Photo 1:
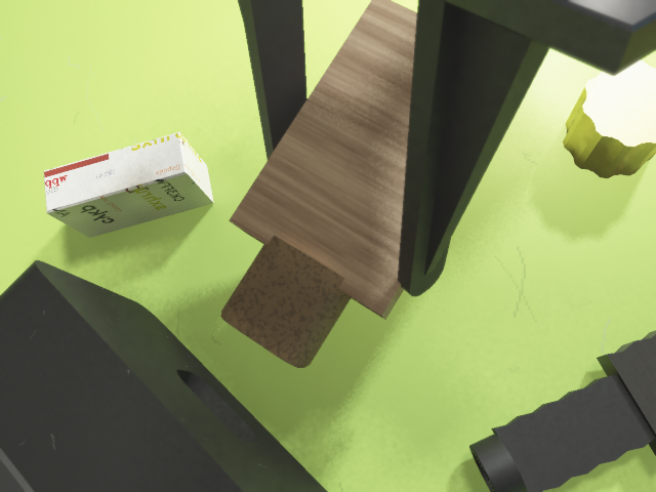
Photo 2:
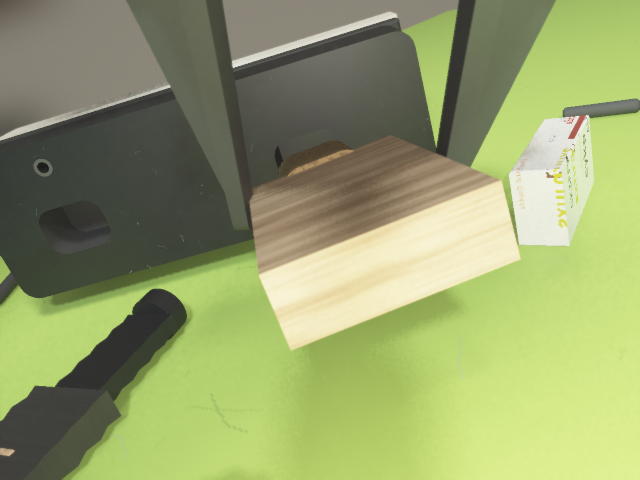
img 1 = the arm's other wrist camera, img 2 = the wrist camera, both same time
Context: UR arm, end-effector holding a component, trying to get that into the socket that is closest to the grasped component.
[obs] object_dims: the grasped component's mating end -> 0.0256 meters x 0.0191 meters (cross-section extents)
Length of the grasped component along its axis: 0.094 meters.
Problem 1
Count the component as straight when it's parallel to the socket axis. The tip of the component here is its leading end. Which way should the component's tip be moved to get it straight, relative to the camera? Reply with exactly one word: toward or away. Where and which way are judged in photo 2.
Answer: toward
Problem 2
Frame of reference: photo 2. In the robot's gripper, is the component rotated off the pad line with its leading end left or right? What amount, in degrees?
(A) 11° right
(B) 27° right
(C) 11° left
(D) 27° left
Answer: C
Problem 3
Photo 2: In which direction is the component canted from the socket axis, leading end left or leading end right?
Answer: left
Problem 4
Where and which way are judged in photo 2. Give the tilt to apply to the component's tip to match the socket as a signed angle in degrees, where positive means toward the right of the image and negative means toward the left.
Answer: +7°
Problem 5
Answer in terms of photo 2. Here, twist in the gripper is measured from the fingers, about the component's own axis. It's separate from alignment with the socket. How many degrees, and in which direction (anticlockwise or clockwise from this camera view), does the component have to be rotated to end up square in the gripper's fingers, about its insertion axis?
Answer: 19°, clockwise
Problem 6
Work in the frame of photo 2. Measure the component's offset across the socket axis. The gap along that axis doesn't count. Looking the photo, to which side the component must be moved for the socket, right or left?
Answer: Left
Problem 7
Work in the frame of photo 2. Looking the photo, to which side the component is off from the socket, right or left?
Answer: Right
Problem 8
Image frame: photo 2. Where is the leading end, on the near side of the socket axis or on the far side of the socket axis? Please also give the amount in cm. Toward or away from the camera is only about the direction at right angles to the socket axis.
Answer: near side, 0.05 cm
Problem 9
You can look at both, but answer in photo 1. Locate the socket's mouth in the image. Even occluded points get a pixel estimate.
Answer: (217, 405)
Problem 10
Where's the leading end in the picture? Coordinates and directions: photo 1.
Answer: (263, 342)
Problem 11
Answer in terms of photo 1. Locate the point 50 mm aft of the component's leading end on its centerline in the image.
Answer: (364, 181)
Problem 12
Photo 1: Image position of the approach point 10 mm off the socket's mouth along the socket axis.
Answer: (244, 375)
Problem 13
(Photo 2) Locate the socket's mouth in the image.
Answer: (310, 159)
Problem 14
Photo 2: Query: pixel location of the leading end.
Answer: (317, 174)
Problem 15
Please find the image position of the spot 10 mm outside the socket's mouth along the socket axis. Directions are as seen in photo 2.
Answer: (311, 167)
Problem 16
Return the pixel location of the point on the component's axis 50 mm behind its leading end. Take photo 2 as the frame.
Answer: (346, 208)
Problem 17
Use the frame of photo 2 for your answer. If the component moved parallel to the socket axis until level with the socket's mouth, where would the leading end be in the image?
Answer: (316, 157)
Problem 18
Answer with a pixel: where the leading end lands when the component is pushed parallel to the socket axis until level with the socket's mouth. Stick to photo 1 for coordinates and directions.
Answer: (212, 399)
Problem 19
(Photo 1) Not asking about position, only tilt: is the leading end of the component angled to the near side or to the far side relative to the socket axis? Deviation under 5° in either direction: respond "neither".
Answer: neither
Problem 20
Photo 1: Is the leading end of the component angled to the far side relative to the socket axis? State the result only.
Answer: yes
